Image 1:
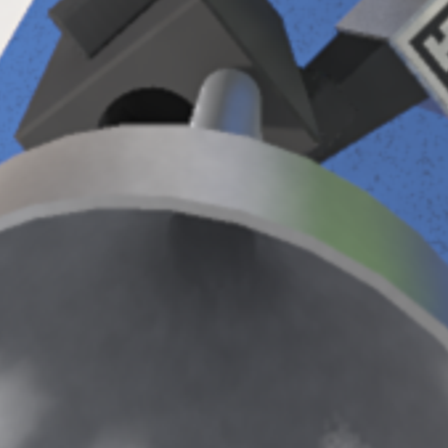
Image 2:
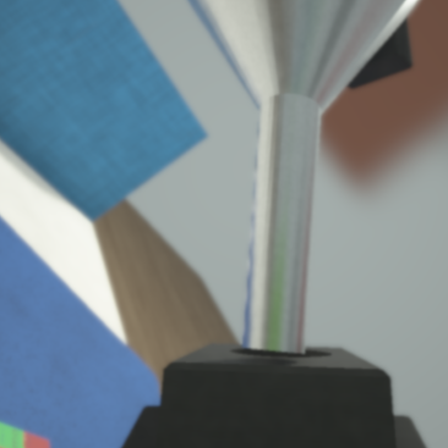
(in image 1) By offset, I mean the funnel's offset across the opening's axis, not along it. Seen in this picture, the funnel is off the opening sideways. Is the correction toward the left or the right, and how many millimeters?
Toward the left, 11 mm
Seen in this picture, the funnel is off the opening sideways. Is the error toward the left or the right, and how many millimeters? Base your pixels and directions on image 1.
Toward the right, 11 mm
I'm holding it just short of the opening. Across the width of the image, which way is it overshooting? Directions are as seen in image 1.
To the right.
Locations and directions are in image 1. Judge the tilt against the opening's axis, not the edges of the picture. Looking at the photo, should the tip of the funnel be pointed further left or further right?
It should be pointed further left.
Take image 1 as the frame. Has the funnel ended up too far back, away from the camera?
No
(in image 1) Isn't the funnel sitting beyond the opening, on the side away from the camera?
No
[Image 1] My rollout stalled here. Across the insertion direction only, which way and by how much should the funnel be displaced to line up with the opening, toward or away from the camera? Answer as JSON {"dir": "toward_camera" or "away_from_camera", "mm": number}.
{"dir": "away_from_camera", "mm": 8}
